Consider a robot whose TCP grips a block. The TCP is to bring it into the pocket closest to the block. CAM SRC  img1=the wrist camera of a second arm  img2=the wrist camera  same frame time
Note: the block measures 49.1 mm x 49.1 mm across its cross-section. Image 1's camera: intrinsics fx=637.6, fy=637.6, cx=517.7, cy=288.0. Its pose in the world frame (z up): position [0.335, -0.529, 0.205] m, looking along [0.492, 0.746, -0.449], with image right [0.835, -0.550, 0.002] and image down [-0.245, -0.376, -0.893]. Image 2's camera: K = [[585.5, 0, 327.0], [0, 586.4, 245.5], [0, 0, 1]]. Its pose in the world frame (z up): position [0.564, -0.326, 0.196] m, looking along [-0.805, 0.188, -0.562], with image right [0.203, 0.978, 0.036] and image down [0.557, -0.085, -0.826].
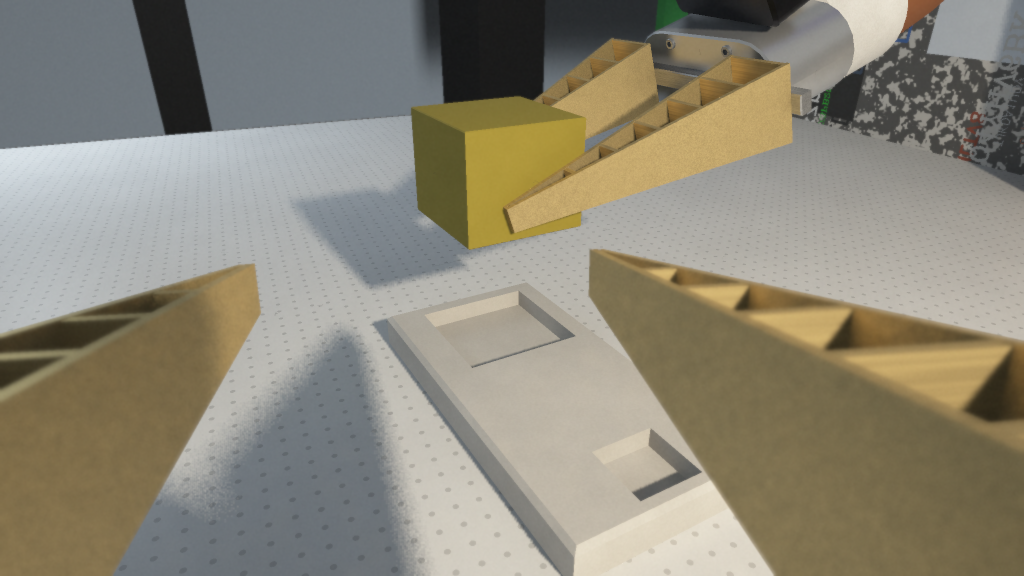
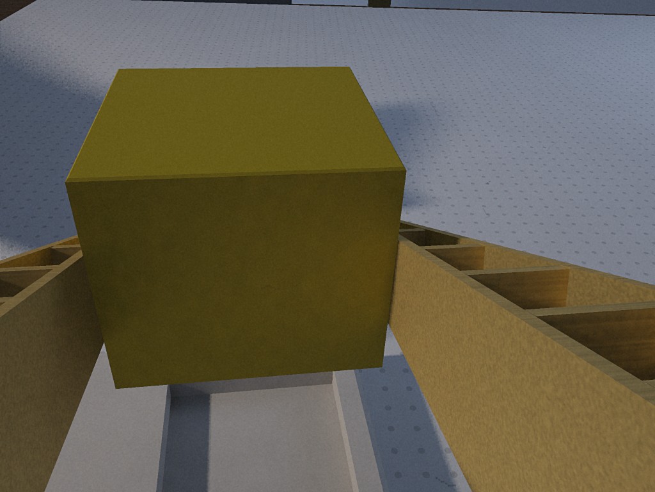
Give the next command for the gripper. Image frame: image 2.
It's lined up and straight, so guide it straight in.
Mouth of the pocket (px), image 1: (497, 325)
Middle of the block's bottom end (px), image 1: (496, 218)
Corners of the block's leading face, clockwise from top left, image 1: (417, 210), (519, 192), (580, 226), (468, 250)
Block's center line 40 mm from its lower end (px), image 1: (495, 118)
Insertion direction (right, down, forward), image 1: [0.00, 0.89, 0.45]
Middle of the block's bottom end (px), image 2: (248, 295)
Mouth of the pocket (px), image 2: (255, 441)
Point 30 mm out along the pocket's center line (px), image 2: (251, 360)
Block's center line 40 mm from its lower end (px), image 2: (239, 124)
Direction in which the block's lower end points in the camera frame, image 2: [-0.03, 0.83, 0.56]
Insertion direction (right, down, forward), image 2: [-0.04, 0.83, 0.56]
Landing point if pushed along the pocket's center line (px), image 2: (256, 441)
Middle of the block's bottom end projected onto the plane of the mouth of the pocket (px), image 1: (498, 324)
